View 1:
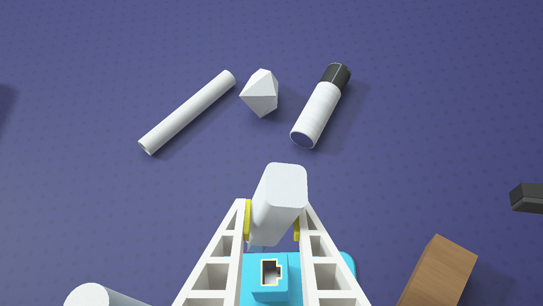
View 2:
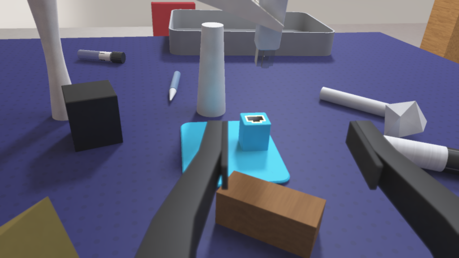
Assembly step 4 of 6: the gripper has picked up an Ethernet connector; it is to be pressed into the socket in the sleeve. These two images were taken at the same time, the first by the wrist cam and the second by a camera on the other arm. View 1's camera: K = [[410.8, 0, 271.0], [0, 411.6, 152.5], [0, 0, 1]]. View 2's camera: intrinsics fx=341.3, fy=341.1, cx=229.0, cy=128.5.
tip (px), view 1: [255, 239]
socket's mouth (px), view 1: [269, 272]
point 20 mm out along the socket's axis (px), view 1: [266, 260]
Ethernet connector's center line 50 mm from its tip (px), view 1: [282, 192]
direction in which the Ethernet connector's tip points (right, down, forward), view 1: [-0.21, 0.49, 0.85]
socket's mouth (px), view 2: [255, 118]
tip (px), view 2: [263, 63]
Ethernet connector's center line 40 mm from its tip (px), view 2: [272, 8]
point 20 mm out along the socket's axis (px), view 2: [257, 93]
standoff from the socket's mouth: 41 mm
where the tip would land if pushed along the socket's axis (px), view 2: [258, 116]
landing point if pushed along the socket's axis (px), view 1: [263, 265]

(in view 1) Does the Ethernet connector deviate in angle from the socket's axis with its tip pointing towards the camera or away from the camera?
away

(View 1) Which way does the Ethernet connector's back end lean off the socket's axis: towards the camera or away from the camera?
towards

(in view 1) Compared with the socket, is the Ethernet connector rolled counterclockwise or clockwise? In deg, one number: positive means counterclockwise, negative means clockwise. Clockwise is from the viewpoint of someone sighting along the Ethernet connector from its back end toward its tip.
0.0

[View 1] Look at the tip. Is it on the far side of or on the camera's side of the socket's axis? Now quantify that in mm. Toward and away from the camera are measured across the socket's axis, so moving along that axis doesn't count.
far side, 4 mm

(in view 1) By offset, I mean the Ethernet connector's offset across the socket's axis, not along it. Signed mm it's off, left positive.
2 mm

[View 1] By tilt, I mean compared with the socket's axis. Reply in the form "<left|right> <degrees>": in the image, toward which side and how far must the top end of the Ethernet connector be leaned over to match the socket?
left 15.0

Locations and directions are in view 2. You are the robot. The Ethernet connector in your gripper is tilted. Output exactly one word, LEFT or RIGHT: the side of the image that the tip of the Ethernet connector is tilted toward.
LEFT
